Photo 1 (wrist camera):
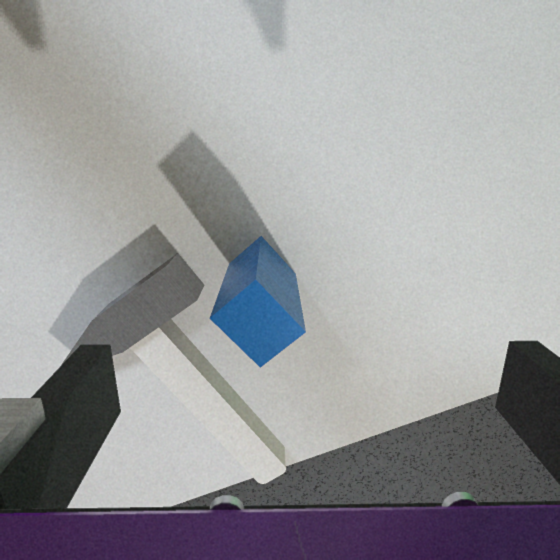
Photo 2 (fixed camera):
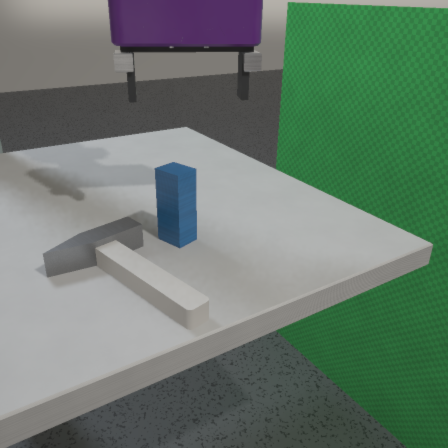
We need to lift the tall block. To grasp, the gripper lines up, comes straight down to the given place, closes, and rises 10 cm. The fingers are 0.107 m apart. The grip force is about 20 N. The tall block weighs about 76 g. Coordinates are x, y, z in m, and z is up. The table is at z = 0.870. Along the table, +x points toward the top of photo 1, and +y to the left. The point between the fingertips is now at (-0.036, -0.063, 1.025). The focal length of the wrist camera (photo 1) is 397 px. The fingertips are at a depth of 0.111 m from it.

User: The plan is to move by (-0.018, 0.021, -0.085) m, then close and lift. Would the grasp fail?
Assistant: No
